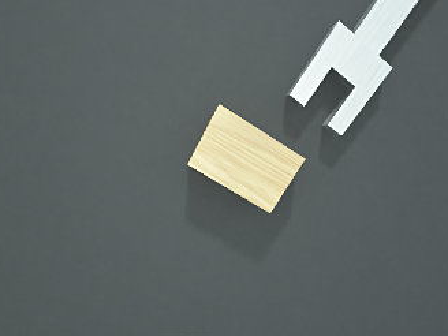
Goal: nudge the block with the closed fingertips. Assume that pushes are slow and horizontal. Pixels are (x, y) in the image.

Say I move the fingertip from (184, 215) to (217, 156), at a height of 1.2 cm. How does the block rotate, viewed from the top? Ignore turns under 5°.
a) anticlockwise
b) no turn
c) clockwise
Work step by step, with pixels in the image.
In the image, it goes mostly up.
The center of mass is at (244, 160).
The push's line passes left of the center of mass.
Pushing up, left of the center of mass, turns it clockwise.
Answer: c
